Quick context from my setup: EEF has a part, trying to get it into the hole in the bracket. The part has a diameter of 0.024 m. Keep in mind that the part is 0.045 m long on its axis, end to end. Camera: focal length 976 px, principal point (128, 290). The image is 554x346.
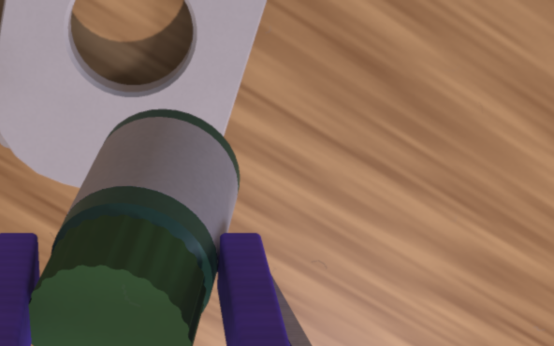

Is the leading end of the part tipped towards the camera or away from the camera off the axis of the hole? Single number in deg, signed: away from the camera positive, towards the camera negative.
-6
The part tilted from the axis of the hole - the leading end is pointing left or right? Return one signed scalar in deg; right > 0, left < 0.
7
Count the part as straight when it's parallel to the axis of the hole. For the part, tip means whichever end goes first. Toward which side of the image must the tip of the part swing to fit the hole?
Left
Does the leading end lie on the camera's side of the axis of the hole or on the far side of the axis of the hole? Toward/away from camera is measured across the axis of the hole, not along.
far side
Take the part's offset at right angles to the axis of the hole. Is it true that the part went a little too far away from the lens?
Yes
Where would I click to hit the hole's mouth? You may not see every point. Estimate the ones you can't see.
(130, 33)
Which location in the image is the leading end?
(170, 168)
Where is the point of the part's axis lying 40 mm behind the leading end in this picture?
(115, 312)
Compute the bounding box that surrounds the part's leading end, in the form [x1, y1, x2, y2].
[113, 114, 229, 218]
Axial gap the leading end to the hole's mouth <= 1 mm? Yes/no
no
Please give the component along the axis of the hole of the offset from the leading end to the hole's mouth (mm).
46.5 mm
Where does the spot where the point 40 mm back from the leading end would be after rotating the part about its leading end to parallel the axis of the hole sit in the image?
(157, 295)
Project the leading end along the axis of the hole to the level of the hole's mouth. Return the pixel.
(181, 73)
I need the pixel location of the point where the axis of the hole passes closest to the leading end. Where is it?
(107, 121)
